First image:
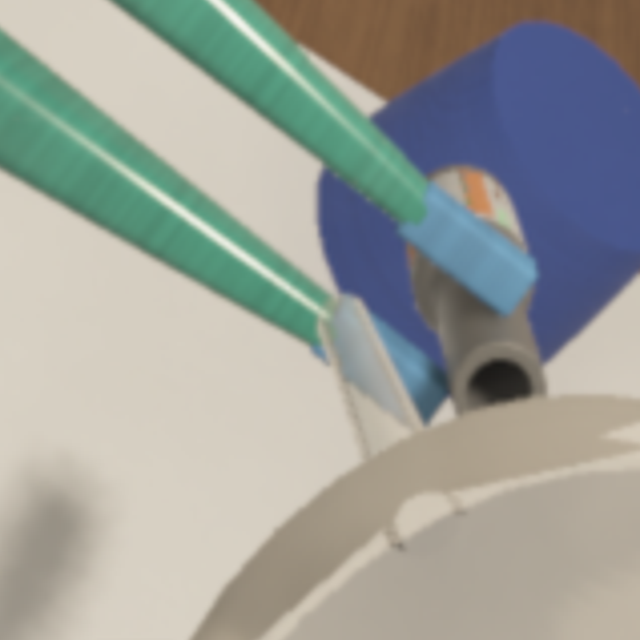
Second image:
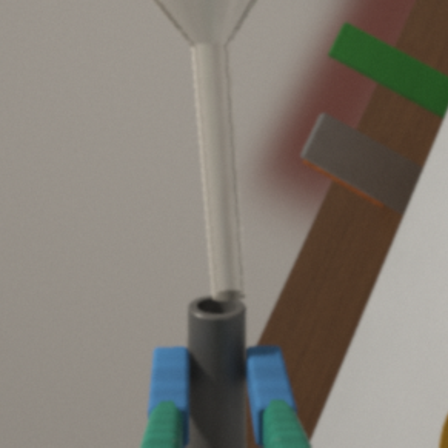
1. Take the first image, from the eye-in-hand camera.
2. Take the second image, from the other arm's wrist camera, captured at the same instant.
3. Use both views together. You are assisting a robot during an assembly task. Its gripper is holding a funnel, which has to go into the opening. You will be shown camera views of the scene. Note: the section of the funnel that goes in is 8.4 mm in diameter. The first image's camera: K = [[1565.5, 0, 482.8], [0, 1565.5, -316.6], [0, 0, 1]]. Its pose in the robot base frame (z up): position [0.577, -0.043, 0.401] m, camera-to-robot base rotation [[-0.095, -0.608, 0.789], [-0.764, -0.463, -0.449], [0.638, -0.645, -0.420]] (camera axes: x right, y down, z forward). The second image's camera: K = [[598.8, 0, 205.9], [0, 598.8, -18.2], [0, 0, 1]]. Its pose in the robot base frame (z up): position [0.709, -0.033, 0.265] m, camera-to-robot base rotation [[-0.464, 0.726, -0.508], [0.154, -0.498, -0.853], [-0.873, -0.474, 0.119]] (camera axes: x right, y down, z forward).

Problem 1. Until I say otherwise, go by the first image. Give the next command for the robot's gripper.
Tilt the funnel's back end 9.3 deg to the left and 3.5 deg nearer to the camera, pivoting on its tip. Shift the funnel 20.2 mm to the right and 18.9 mm further from the camera. Then slide it straight in.
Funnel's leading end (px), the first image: [341, 319]
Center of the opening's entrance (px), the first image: [499, 391]
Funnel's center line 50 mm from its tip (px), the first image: [426, 526]
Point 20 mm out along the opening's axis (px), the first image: [515, 460]
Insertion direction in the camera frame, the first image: [-0.10, 0.00, 1.00]
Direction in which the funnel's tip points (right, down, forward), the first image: [-0.26, -0.04, 0.96]
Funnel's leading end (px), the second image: [229, 297]
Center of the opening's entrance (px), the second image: [216, 305]
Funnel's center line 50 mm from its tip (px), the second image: [210, 44]
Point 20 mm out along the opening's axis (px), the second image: [217, 217]
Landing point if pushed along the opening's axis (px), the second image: [229, 362]
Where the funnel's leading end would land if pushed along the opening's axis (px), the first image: [341, 286]
